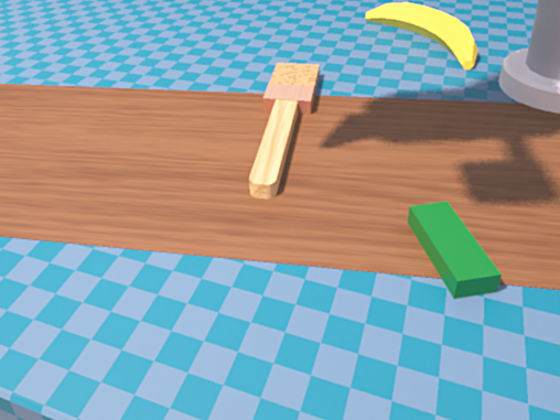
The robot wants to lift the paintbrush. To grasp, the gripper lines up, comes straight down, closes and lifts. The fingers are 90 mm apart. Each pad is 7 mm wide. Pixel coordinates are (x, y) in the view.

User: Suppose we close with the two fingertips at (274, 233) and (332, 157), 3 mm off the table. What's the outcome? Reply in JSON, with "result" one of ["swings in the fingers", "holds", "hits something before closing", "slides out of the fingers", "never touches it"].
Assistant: {"result": "never touches it"}
